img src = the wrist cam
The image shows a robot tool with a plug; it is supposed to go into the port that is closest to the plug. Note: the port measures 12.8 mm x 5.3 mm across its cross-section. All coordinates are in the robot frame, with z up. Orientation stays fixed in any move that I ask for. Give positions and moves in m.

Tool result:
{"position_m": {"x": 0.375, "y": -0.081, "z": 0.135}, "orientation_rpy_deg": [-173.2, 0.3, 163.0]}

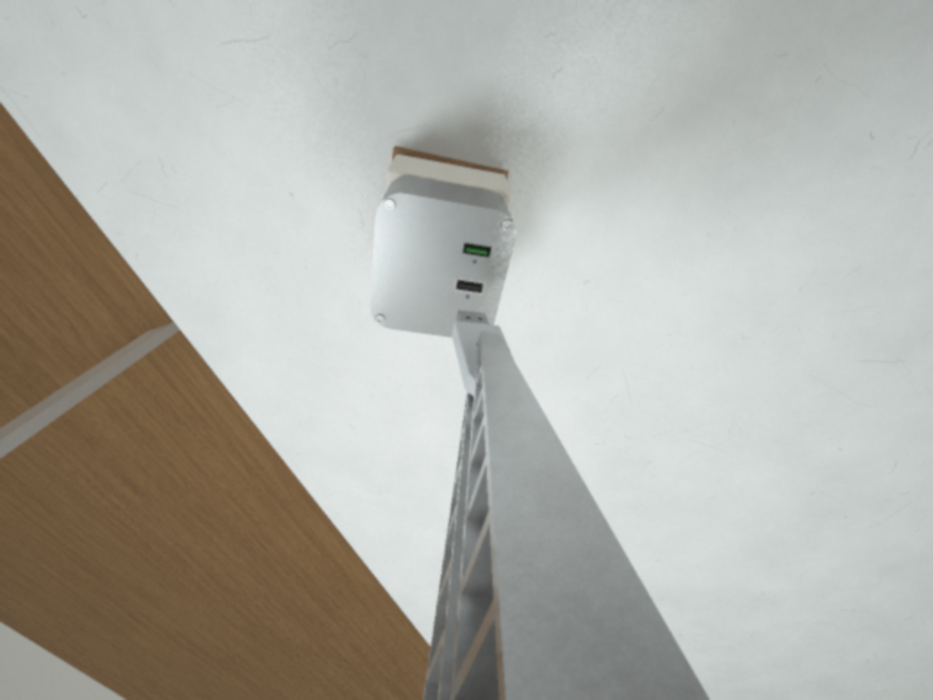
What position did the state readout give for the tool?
{"x": 0.375, "y": -0.081, "z": 0.135}
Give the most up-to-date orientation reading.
[-173.2, 0.3, 163.0]
